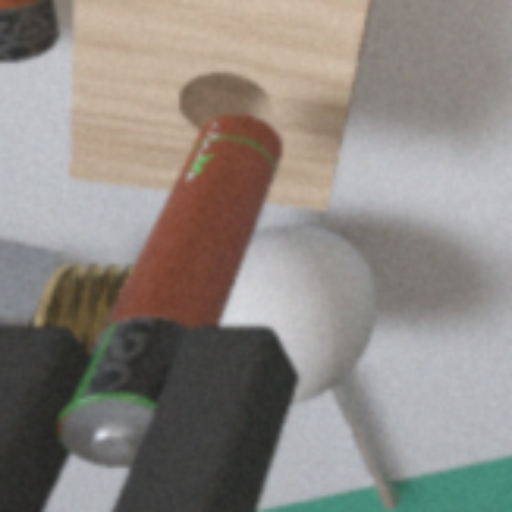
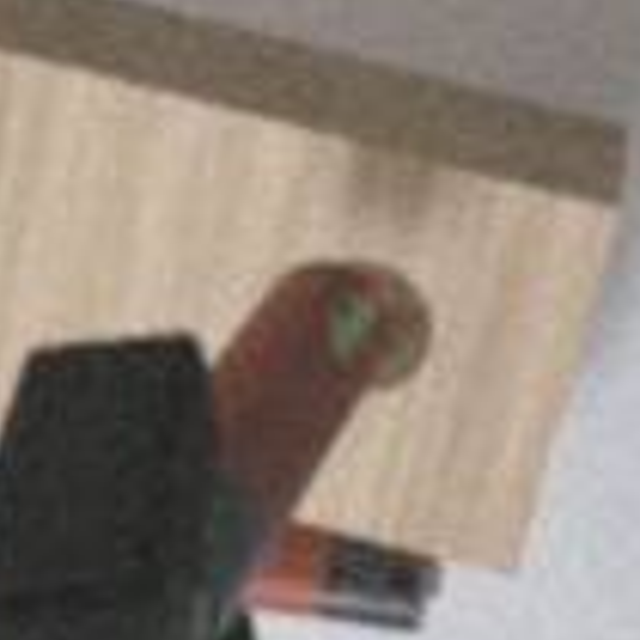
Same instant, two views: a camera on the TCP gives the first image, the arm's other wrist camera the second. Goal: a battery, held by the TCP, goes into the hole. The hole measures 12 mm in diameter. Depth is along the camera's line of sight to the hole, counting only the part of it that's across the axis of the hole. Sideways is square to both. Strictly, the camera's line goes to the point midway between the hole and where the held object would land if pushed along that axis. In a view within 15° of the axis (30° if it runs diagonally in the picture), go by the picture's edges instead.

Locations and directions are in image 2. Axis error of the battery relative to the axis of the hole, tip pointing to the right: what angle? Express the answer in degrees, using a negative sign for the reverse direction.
4
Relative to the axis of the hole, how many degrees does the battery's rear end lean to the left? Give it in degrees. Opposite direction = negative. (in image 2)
4
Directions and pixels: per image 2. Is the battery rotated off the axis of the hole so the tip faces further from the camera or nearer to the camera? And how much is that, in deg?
Nearer, 3°
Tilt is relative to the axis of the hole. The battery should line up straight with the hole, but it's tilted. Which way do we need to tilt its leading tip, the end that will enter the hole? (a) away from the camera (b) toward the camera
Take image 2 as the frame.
a
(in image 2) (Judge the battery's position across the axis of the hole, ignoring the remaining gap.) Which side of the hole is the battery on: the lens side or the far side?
the lens side
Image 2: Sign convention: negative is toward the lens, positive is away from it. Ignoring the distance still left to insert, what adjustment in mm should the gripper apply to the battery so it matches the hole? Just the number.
3
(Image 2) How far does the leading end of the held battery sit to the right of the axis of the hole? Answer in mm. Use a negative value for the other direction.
-2
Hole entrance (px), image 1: (226,106)
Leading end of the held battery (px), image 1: (241,144)
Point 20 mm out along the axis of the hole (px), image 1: (184,214)
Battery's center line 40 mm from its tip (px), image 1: (132,399)
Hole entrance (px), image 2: (360,327)
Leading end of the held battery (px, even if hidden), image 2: (329,321)
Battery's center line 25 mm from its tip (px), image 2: (231,464)
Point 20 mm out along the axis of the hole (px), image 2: (317,430)
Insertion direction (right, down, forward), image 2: [0.14, -0.31, 0.94]
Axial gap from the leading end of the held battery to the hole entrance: 9 mm
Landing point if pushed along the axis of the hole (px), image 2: (348,280)
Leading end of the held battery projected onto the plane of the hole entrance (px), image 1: (256,100)
